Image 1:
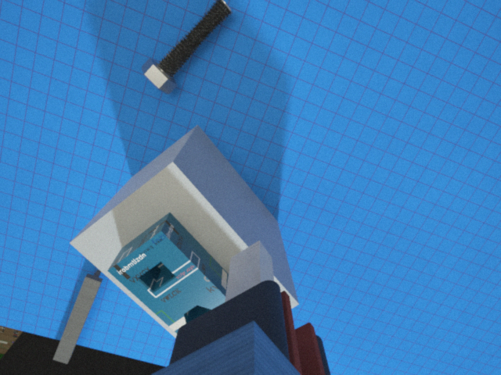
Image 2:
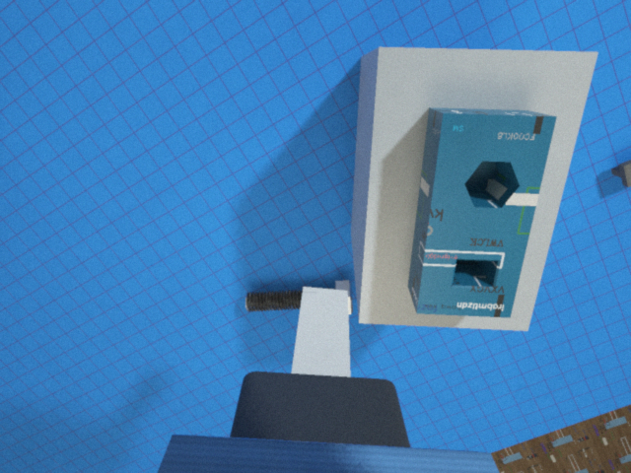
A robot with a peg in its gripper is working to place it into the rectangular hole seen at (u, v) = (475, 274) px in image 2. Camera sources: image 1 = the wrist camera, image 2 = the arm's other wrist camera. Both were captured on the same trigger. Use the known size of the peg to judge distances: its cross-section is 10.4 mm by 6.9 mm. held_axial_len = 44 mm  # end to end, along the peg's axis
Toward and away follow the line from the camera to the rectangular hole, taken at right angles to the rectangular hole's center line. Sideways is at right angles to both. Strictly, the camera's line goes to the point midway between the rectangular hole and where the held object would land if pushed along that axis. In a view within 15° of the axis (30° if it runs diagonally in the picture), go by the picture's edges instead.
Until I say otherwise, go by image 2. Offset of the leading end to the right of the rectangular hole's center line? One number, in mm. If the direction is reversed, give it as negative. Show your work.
Leading end at (324,299), rectangular hole at (475,274)
Gap along the axis ≈ 23.8 mm
Pushed straight in, it lands at (326,257)
Its miss has a component of 136.4 px to the left
Scale that way ≈ 3.49 px/mm
Offset = 136.4 / 3.49 = 39.1 mm
=> -39.1
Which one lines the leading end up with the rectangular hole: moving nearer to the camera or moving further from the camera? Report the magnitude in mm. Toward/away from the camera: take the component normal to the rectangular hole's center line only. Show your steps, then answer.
Image 2: leading end at (324,299), rectangular hole at (475,274)
Image 1: leading end at (251,256), rectangular hole at (156,277)
Let g be the gap along the axis, d the offset away from image 2's camera, and s the offset to the right in image 2
s ≈ -39.1 mm
In image 2 it looks -12.4 mm out along the axis: 0.53 g + 0.81 d + 0.24 s = -12.4
In image 1 it looks -14.1 mm out along the axis: 0.61 g - 0.11 d + 0.79 s = -14.1
Solving: g = 24.0 mm, d = -19.4 mm
=> 19.4 mm further
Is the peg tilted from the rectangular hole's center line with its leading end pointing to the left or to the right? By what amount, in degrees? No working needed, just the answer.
2° right
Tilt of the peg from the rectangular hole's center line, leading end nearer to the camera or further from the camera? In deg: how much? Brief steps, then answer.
If it were straight, the peg would be seen about 30° from end-on
It's seen about 35° from end-on
Its tail end leans 35 - 30 = 5° further from the camera, so its leading end points nearer to the camera
=> 5° nearer
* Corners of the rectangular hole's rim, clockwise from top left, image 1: (138,278), (160,262), (174,276), (152,292)
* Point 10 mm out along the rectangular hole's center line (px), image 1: (150,293)
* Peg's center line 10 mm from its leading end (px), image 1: (251,274)
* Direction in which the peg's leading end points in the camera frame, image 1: [0.01, -0.28, 0.96]
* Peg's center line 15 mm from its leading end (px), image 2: (322,341)
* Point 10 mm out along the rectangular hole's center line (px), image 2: (487,291)
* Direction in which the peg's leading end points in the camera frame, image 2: [0.05, -0.45, 0.89]
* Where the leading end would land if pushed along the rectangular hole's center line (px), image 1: (248,222)
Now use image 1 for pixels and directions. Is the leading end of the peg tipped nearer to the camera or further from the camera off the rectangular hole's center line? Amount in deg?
3° further
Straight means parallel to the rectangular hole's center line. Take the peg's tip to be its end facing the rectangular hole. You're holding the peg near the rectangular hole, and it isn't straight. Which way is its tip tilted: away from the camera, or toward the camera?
away
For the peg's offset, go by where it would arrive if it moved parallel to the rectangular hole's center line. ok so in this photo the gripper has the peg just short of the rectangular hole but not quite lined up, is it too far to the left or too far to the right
too far to the right
